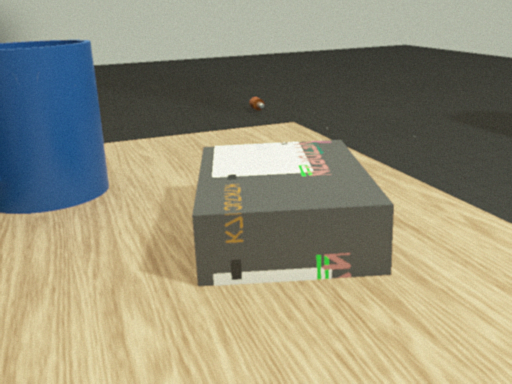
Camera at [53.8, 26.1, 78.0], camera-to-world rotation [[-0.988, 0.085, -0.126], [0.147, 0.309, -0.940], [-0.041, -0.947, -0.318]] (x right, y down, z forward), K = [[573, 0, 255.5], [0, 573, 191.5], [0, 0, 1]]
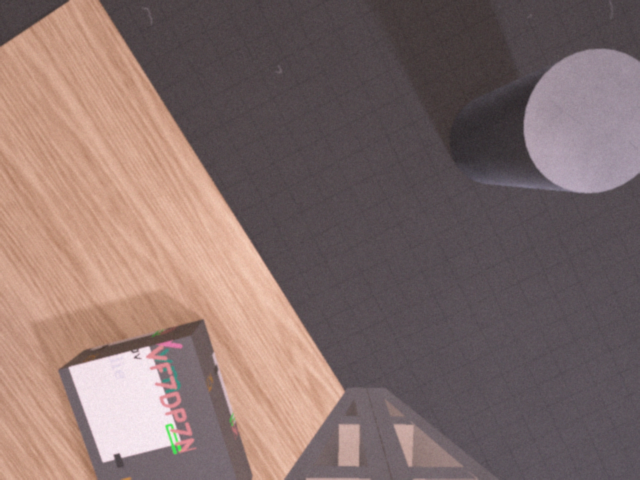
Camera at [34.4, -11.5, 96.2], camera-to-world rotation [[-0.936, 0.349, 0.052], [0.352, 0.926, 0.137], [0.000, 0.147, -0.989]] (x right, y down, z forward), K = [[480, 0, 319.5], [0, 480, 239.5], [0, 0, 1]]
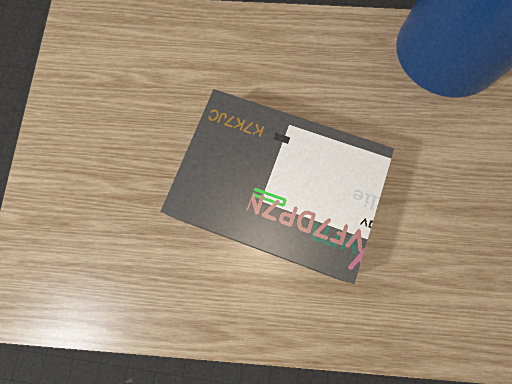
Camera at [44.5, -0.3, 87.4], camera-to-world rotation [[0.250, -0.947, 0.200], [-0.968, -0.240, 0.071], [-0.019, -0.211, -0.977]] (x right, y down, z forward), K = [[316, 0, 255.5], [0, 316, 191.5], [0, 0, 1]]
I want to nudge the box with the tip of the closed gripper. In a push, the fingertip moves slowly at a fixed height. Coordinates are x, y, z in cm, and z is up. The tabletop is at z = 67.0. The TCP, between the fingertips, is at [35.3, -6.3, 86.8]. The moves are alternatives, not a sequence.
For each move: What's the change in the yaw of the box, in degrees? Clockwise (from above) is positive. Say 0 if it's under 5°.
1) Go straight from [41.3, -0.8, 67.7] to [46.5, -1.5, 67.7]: -10
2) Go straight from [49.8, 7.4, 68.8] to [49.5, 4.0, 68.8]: 0
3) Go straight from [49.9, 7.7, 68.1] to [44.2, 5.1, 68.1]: -19
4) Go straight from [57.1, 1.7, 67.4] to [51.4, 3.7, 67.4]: -25
